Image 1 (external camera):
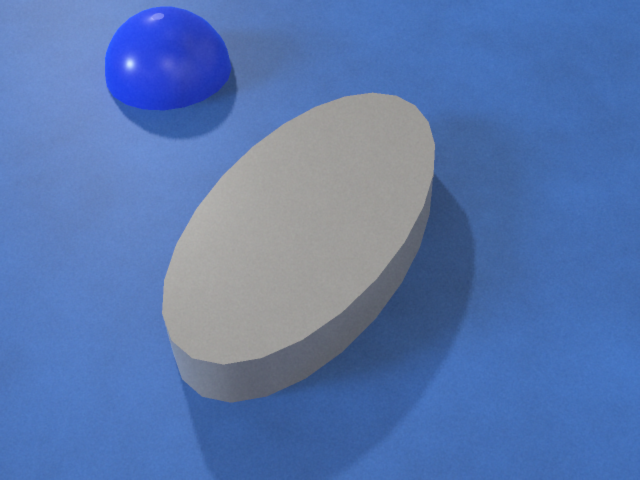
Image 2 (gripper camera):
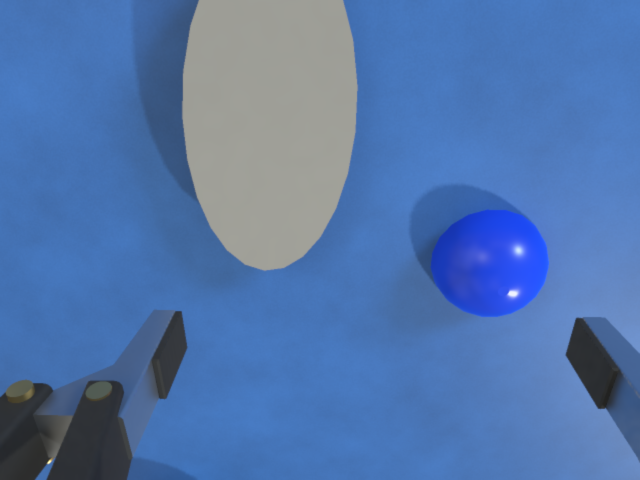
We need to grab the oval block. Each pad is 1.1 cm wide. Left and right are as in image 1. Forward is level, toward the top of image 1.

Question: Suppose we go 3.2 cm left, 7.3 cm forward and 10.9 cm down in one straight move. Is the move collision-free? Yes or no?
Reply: Yes
